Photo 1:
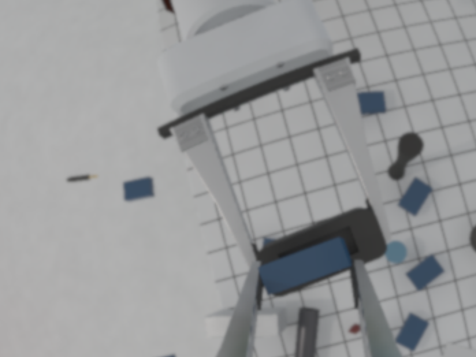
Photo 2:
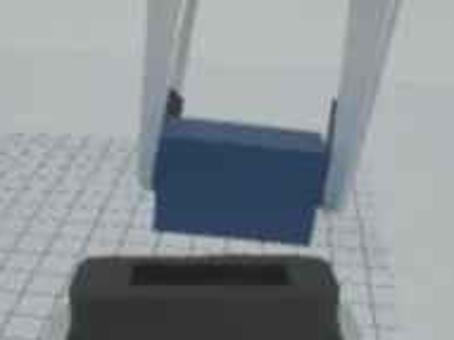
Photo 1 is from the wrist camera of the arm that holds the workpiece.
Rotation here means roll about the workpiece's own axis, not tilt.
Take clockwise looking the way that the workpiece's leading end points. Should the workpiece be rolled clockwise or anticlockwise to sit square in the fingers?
clockwise

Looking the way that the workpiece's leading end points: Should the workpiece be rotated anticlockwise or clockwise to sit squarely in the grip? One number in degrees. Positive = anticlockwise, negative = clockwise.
-19
